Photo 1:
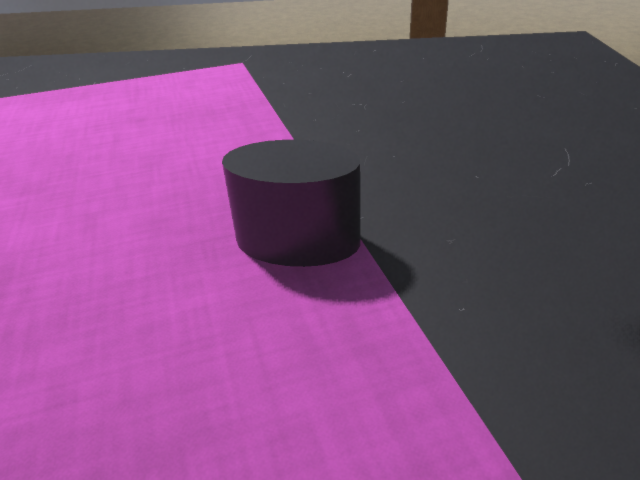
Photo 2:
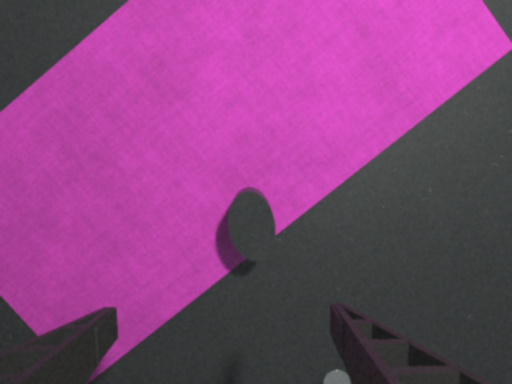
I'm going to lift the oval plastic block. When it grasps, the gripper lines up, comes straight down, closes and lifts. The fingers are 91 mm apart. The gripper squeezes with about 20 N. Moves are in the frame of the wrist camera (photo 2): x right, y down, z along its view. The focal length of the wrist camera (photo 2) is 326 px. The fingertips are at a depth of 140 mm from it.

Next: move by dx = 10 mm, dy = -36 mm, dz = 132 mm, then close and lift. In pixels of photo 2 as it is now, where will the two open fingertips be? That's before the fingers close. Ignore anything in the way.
[197, 215] and [306, 213]

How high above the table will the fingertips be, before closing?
15 mm

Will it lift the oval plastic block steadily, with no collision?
Yes.
